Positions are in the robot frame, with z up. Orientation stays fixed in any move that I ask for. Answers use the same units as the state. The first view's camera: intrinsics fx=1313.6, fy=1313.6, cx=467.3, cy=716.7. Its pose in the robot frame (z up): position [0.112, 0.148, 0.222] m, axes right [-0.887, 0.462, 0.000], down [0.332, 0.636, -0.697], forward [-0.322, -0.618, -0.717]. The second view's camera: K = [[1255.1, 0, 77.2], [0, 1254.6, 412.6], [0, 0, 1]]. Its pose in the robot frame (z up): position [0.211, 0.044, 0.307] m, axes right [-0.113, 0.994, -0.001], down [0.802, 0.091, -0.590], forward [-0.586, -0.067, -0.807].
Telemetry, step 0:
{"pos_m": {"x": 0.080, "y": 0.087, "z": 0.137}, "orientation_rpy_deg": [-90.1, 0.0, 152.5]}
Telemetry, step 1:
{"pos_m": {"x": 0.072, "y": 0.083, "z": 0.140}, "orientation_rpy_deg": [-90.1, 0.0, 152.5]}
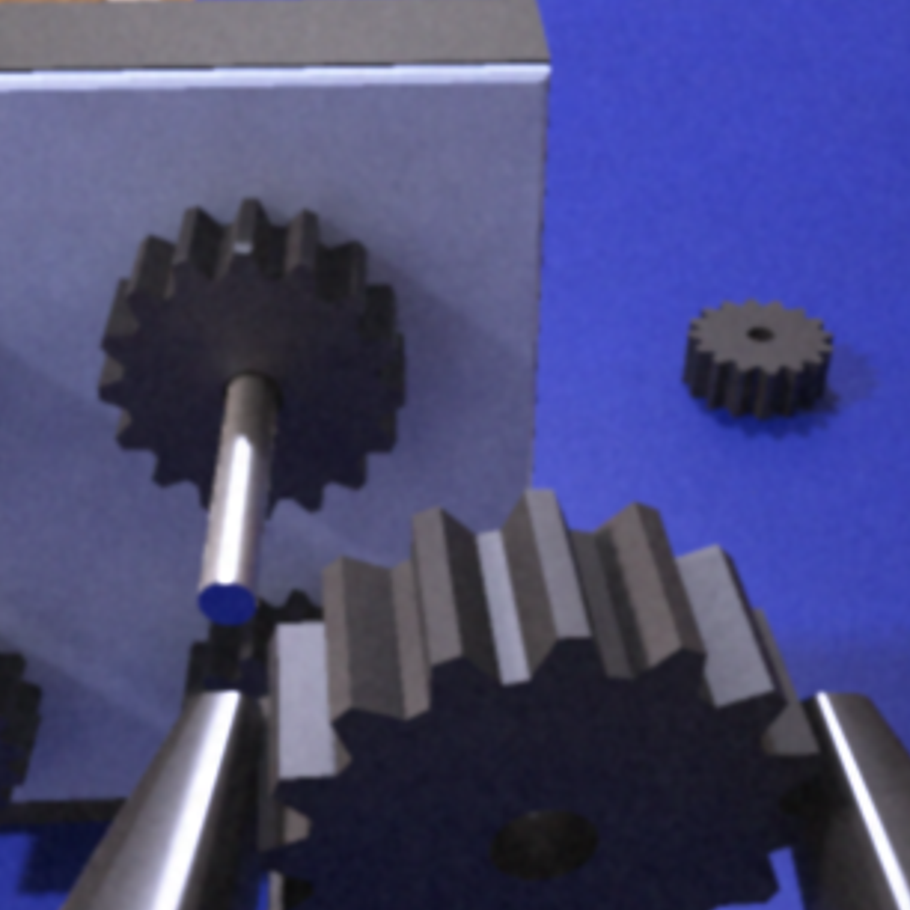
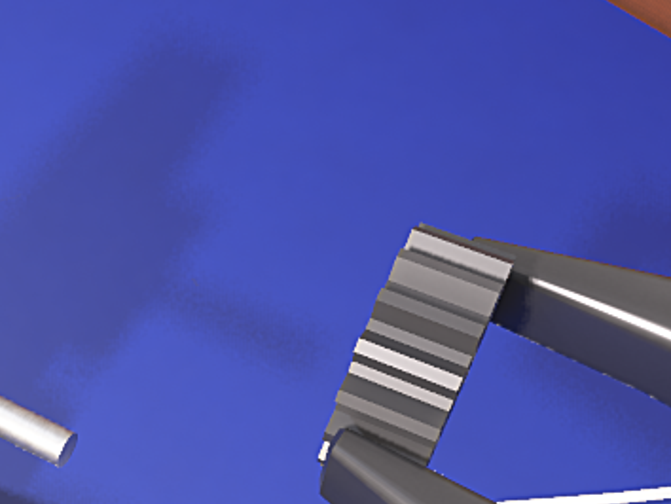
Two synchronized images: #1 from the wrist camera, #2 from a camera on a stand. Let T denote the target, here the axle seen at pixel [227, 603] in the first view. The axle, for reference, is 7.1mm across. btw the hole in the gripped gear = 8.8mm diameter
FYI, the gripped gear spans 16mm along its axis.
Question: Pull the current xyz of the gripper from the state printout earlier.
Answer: {"x": 0.072, "y": 0.083, "z": 0.140}
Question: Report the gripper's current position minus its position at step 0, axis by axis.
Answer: {"x": -0.008, "y": -0.004, "z": 0.003}
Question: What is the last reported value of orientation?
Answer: [-90.1, 0.0, 152.5]
